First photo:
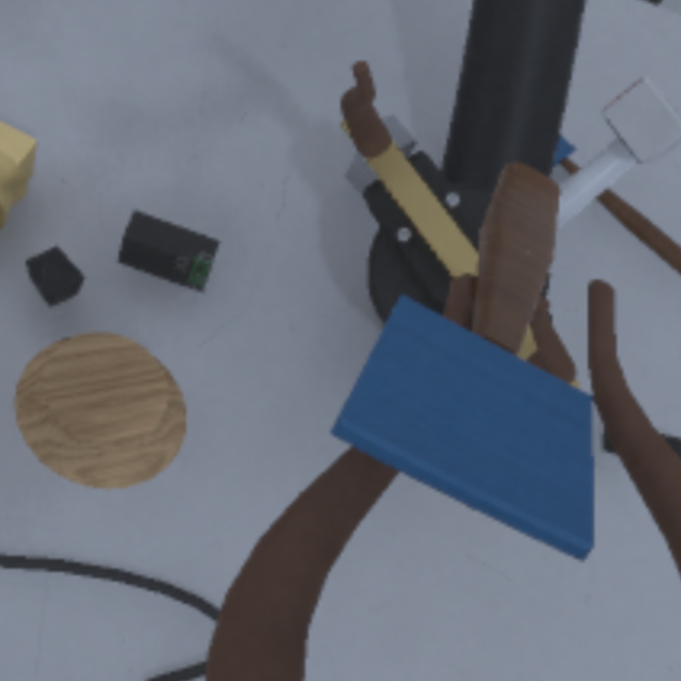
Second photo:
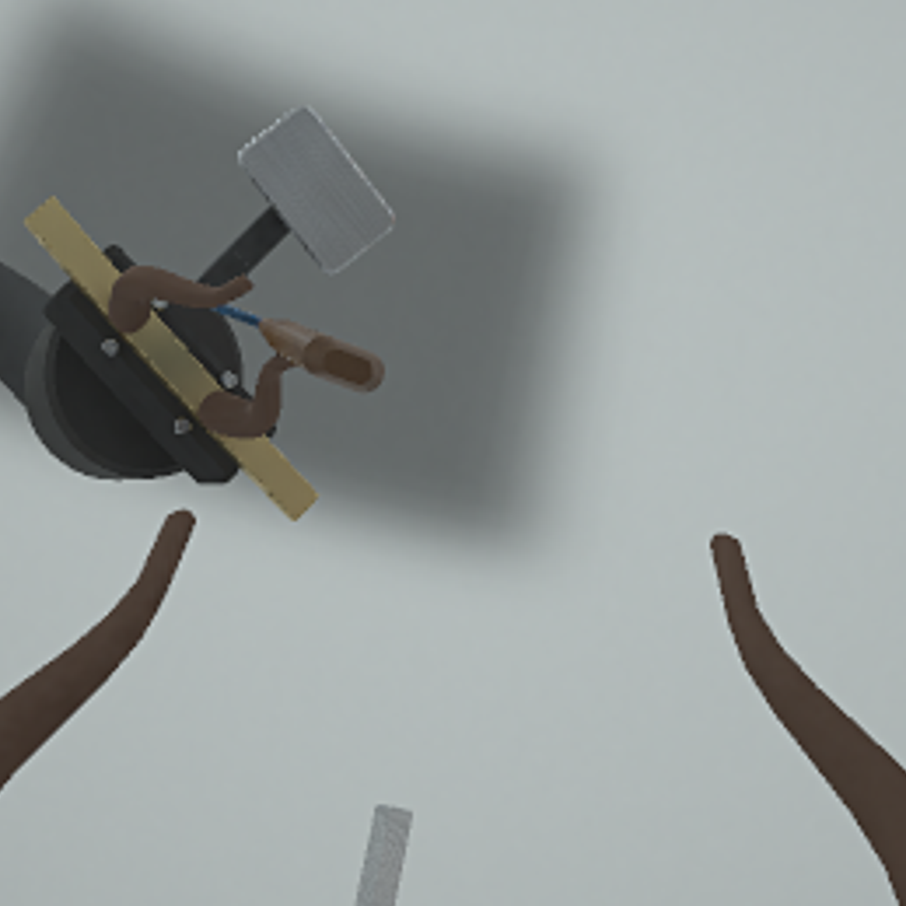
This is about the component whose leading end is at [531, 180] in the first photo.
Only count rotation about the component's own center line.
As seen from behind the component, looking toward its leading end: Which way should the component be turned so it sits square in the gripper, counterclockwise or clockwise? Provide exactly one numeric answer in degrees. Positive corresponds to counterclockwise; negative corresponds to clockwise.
+27.4

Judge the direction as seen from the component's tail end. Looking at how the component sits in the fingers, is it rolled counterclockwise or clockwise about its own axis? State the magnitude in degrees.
27.4° clockwise

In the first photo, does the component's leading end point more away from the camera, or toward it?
Away

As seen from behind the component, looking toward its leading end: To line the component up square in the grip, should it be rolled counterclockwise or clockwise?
Counterclockwise
